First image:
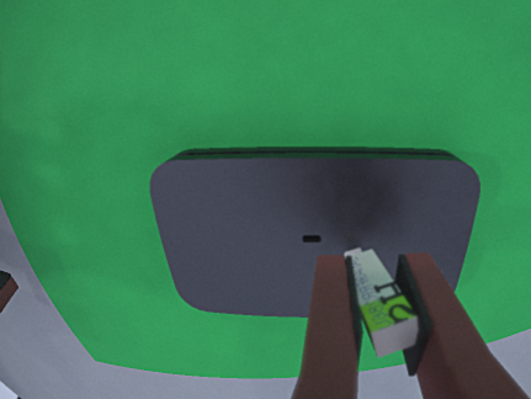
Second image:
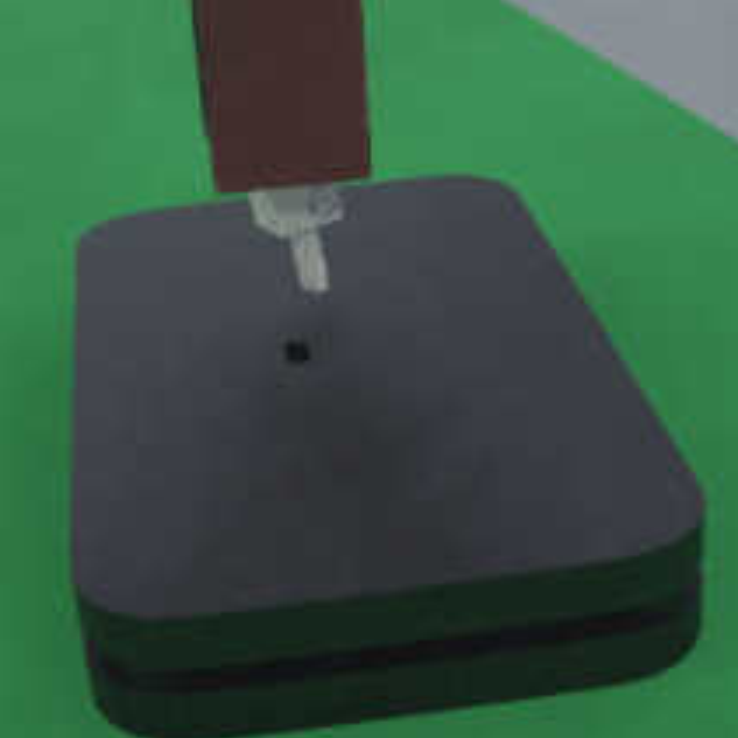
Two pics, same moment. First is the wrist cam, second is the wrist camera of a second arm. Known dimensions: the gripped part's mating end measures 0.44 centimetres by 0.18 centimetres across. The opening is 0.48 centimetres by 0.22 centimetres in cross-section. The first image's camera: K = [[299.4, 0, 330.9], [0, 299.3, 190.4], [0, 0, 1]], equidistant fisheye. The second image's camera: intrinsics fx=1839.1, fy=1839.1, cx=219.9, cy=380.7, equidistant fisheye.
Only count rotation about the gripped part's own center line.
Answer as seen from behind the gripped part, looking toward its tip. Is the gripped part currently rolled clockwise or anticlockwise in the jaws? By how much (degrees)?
Anticlockwise, 15°
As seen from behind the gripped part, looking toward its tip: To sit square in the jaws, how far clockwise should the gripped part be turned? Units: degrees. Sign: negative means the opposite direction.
15
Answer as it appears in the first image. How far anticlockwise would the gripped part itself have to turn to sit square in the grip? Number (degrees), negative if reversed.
-15
